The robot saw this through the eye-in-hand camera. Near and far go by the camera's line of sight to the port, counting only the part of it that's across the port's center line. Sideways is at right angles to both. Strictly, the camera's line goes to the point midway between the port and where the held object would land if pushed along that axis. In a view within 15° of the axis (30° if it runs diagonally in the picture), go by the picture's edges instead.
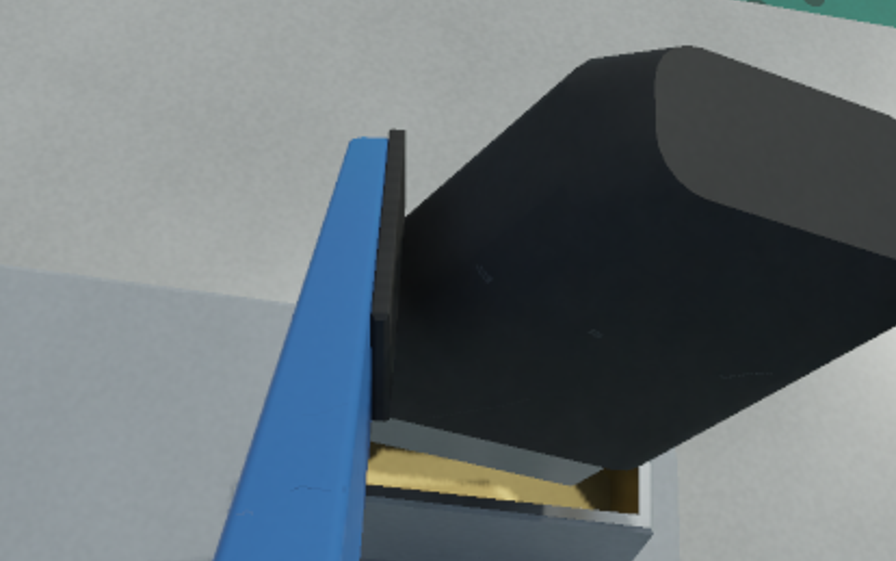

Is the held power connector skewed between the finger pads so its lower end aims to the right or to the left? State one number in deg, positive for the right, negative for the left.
-28
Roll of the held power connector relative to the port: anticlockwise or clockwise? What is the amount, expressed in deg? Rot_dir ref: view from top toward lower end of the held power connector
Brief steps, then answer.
Across its lower end, its midline runs from [447, 459] to [454, 338]
Matched to the port, that would run from [446, 459] to [455, 339]
So it's rolled about 1° anticlockwise
So: Anticlockwise, 1 degree
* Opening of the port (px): [505, 437]
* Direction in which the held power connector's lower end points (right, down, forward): [-0.52, 0.51, 0.69]
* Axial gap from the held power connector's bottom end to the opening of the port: 6.1 mm
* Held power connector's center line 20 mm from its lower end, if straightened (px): [504, 287]
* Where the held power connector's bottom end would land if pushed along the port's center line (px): [436, 427]
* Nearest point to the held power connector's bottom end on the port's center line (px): [521, 408]
